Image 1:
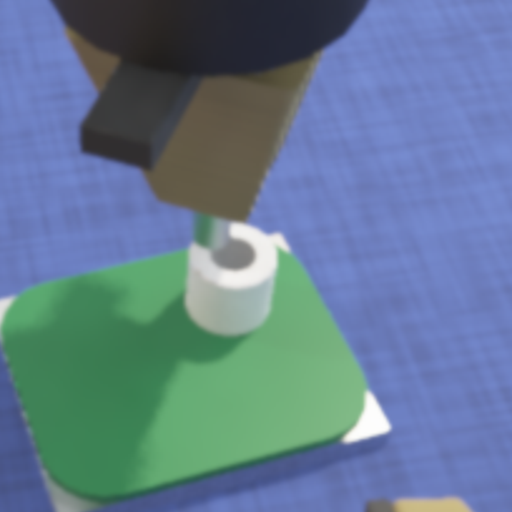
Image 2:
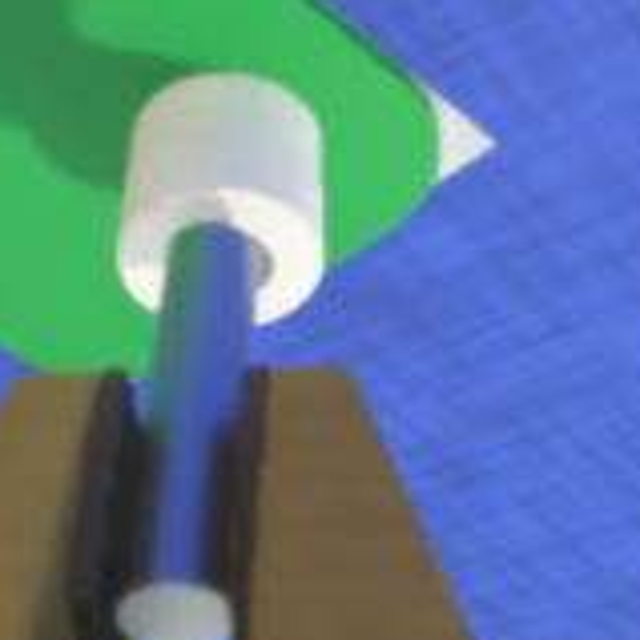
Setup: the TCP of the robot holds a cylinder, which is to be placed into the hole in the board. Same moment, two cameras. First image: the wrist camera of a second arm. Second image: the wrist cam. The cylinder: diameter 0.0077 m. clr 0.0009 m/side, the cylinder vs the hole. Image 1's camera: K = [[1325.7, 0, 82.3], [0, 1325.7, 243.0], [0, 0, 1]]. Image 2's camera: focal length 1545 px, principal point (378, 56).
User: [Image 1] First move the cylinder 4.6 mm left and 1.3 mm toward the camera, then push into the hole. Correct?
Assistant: No. That move goes the wrong way. Shift the cylinder 4.6 mm right and 1.3 mm toward the camera. Then slide it straight in.

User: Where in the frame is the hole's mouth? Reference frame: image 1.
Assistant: (233, 253)

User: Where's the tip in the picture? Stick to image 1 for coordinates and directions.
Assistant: (211, 235)

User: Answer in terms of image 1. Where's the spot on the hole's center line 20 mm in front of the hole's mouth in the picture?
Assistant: (241, 181)

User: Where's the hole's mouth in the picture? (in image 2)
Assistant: (219, 265)

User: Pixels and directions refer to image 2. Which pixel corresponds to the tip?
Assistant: (212, 255)

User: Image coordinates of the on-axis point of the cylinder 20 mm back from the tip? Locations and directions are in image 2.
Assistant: (192, 459)

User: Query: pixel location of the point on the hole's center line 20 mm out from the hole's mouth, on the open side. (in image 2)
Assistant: (207, 465)

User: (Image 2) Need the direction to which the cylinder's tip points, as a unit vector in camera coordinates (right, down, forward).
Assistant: [-0.01, -0.61, 0.79]

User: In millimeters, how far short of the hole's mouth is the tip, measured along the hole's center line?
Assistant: 3.3 mm

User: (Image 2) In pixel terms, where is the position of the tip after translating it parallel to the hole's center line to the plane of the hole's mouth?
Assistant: (214, 225)

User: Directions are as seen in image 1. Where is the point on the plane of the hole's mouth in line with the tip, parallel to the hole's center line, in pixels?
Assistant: (210, 246)

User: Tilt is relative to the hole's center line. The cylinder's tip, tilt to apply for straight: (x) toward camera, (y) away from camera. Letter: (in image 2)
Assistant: x

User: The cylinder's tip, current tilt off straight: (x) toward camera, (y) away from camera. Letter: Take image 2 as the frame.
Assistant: y

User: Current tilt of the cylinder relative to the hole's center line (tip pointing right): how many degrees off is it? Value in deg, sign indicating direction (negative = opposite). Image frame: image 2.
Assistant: 1

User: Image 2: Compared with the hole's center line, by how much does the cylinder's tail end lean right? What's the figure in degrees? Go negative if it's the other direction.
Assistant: -1
